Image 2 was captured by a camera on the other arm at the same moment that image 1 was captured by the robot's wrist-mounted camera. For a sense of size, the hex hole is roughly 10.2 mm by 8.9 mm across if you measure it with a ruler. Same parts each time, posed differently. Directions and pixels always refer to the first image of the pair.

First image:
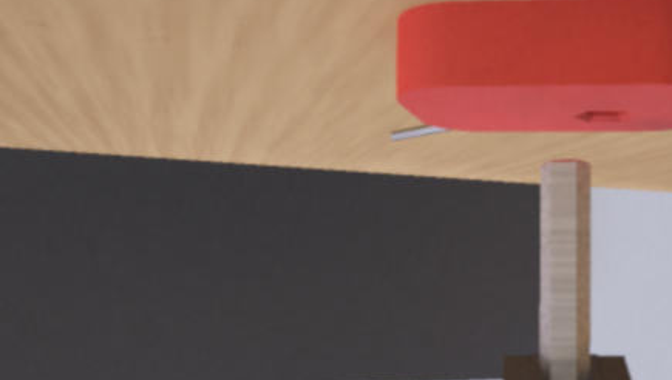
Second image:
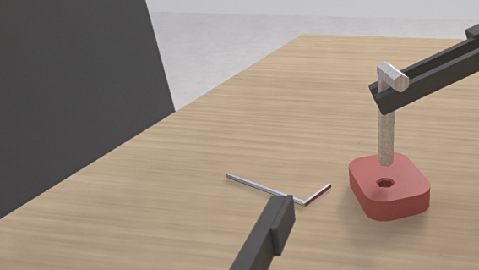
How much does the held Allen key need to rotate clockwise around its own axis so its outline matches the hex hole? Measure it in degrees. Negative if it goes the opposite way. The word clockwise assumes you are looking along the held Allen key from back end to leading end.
2

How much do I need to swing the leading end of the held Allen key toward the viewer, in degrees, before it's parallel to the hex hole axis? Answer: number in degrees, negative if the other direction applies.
1
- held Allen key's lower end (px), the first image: (565, 162)
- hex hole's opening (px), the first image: (605, 116)

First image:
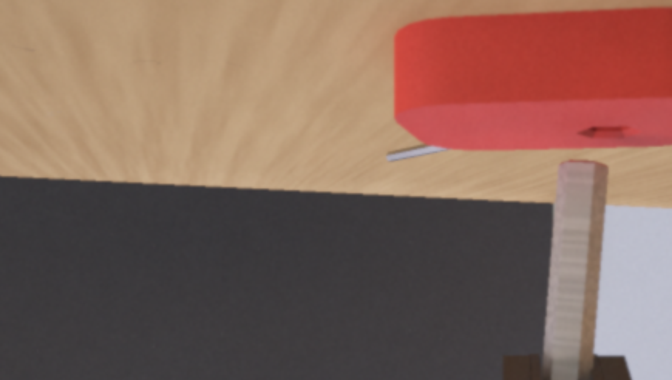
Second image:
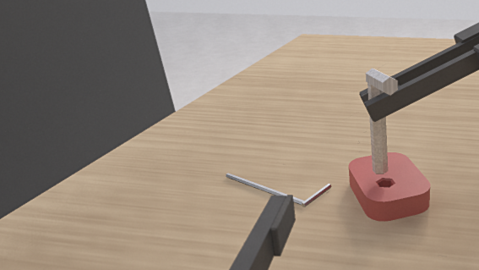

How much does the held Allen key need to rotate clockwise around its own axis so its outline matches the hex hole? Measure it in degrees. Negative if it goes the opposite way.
3
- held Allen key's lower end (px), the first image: (583, 163)
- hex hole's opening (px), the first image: (609, 132)
